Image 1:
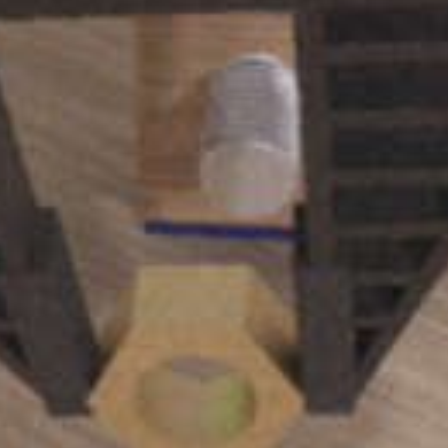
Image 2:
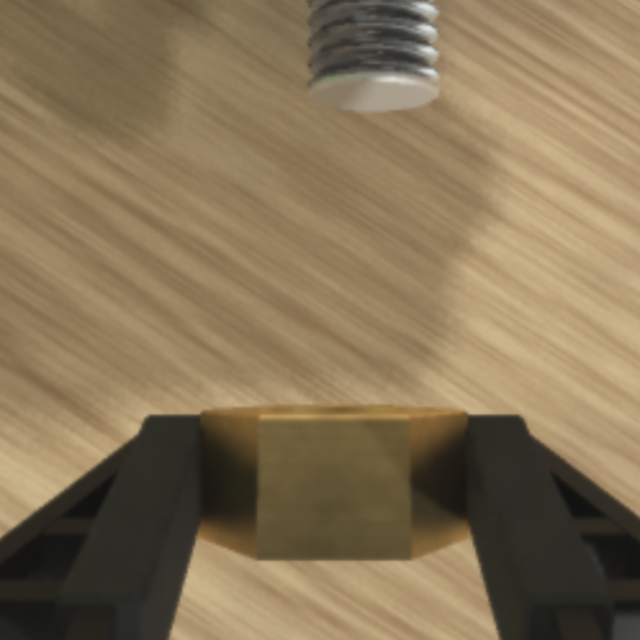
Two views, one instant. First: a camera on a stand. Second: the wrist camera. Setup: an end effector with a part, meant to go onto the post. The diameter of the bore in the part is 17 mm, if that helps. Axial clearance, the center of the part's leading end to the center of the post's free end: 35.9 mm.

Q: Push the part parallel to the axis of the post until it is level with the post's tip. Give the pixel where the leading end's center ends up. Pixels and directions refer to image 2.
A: (334, 96)
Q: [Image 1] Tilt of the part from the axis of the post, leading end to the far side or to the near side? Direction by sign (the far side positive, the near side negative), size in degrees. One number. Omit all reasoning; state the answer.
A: +2
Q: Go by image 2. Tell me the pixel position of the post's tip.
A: (373, 97)
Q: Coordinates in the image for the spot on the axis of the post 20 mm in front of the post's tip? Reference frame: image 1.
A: (240, 264)
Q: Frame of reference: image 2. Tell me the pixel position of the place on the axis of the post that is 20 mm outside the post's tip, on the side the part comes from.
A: (374, 267)
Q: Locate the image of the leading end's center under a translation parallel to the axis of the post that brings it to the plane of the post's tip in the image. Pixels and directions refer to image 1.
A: (218, 181)
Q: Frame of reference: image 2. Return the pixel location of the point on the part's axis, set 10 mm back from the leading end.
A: (334, 503)
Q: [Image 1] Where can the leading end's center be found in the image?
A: (202, 335)
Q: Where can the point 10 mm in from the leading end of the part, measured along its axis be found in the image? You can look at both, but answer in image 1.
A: (196, 383)
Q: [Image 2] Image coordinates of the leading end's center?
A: (334, 409)
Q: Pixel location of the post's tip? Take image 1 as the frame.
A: (247, 182)
